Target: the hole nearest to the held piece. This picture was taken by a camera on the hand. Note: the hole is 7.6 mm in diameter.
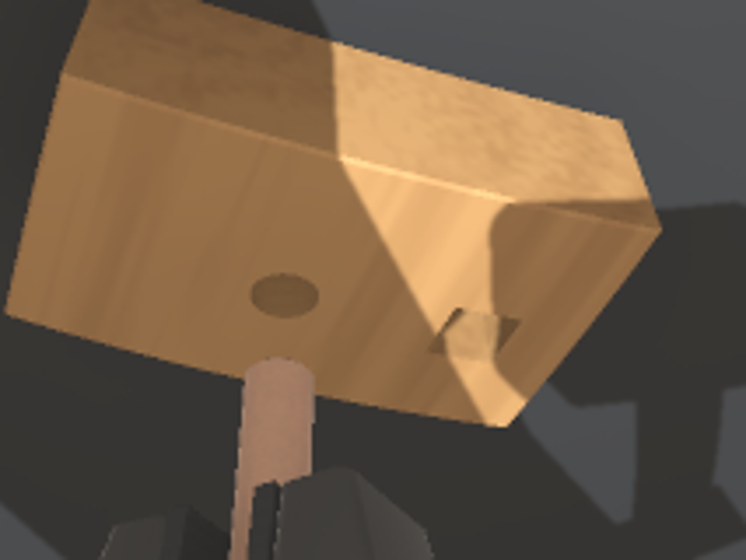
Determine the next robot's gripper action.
It's lined up and straight, so push it straight in.
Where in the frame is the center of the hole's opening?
(284, 296)
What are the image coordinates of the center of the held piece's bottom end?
(279, 373)
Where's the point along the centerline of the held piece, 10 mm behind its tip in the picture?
(275, 452)
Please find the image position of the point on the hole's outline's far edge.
(283, 318)
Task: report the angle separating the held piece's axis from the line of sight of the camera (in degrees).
53°
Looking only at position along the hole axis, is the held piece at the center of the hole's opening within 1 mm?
No
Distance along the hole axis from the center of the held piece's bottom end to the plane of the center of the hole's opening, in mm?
10.9 mm
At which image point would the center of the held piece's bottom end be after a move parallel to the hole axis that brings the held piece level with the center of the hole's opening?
(283, 296)
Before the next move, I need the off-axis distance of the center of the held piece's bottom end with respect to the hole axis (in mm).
0.1 mm
